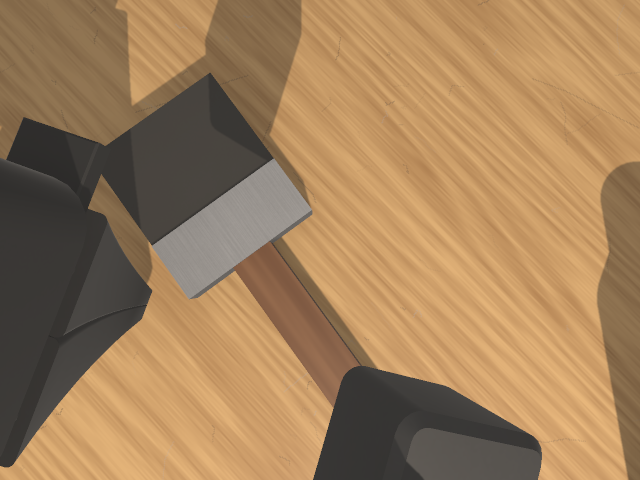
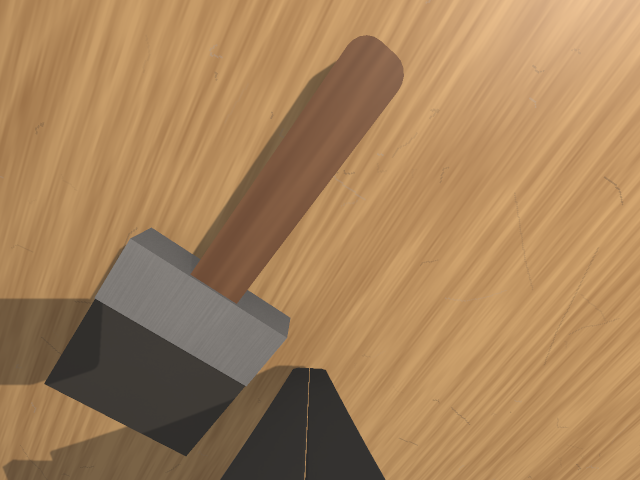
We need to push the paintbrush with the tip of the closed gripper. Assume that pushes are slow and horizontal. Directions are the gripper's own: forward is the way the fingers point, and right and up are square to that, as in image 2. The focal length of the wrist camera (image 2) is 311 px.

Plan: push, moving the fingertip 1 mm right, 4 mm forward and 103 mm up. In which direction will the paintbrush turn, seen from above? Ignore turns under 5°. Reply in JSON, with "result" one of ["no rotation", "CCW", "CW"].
{"result": "CCW"}
